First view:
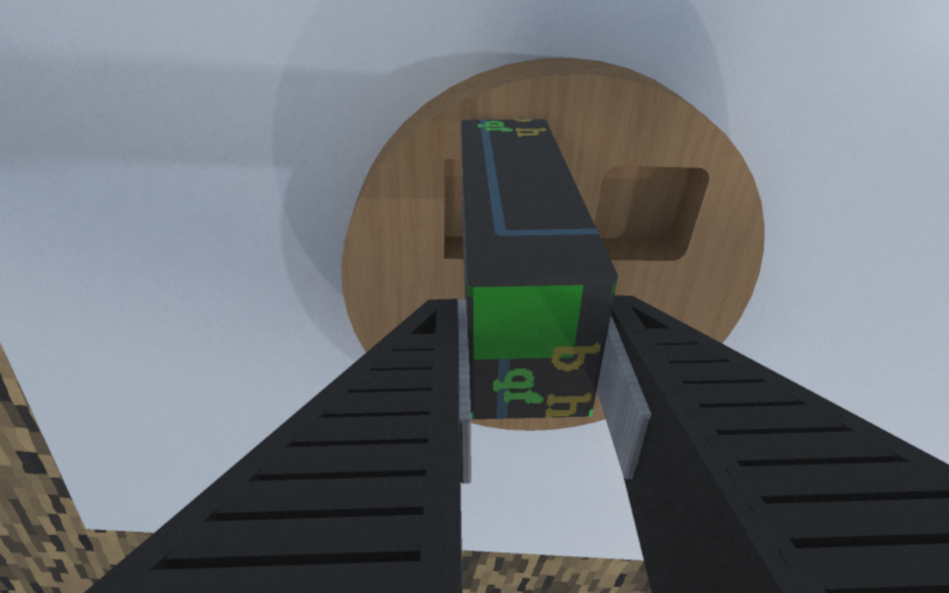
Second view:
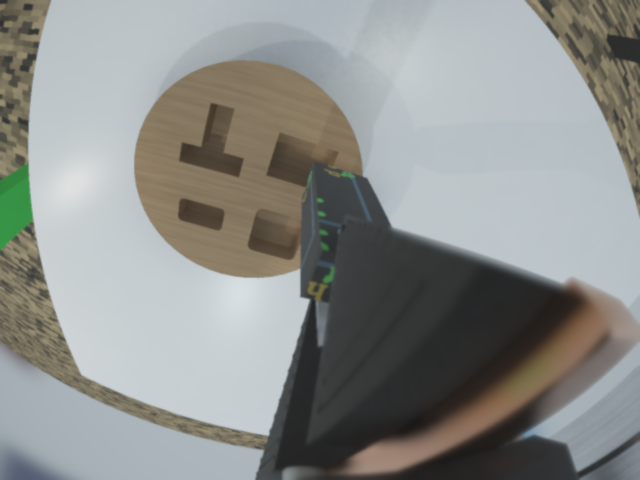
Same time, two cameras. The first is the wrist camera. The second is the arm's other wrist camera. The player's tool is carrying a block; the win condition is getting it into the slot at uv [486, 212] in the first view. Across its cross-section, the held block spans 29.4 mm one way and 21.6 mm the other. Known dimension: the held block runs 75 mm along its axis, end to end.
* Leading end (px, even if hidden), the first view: (501, 172)
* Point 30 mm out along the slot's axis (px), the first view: (492, 263)
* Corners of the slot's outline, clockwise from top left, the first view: (444, 159), (534, 161), (523, 260), (443, 258)
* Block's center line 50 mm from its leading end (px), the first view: (520, 272)
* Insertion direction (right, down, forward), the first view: [-0.03, -0.58, 0.81]
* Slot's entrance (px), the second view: (301, 163)
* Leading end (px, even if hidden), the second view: (334, 187)
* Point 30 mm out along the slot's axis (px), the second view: (300, 183)
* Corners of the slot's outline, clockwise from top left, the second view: (279, 132), (338, 152), (322, 192), (265, 175)
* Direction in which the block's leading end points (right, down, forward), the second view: [-0.03, -0.58, 0.82]
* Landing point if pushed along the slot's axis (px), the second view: (332, 177)
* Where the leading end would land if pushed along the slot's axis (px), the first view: (497, 153)
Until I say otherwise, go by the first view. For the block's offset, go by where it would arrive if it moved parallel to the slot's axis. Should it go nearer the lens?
No
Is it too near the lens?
Yes
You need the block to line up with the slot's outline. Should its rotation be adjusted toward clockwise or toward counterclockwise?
It should be adjusted toward clockwise.
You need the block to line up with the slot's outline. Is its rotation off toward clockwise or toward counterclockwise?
It's off toward counterclockwise.
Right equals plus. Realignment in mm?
-6.1 mm
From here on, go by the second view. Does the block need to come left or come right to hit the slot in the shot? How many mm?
Left, 16.2 mm
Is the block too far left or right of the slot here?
right
